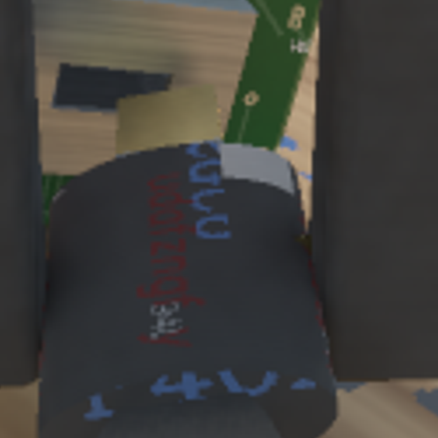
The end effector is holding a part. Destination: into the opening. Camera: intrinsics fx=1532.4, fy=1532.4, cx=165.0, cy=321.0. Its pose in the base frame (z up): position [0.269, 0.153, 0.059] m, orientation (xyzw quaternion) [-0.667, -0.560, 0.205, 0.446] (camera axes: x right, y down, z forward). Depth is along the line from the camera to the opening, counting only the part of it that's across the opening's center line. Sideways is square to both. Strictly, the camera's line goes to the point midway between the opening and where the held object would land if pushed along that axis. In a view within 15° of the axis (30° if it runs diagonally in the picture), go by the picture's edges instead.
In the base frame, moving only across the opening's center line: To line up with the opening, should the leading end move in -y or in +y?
-y

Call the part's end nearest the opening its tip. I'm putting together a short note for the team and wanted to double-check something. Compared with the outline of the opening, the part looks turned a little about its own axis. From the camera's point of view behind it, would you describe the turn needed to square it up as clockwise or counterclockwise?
Clockwise

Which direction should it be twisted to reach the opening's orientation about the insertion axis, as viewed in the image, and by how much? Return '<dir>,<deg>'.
clockwise,22

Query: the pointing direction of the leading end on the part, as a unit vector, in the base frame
[-0.96, 0.27, 0.00]

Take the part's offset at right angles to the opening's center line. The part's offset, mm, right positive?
2.6 mm

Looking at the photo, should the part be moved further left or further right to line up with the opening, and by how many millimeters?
Further left, 2.6 mm

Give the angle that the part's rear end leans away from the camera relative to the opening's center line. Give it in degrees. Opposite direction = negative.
-11

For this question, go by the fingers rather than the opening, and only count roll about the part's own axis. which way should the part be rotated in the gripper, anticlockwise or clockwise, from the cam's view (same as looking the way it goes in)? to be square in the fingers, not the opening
clockwise

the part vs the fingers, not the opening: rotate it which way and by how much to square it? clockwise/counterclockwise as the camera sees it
clockwise, 9°

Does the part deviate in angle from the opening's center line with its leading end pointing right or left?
right

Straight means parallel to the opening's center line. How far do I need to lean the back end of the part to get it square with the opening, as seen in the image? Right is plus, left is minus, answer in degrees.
12°

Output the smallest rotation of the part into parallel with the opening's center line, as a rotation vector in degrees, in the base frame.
[0, 0, 16]

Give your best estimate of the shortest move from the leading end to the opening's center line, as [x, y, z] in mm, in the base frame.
[0.0, -3.4, -0.1]

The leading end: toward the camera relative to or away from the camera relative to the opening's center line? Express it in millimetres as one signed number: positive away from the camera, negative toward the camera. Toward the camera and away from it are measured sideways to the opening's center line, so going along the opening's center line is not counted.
2.1

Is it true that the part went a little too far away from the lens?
Yes
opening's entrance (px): (112, 91)
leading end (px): (167, 103)
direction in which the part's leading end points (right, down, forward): [-0.02, -0.54, 0.84]
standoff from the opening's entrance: 1.4 mm
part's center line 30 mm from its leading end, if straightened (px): (346, 384)
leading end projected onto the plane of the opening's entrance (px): (161, 93)
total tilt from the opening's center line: 16°
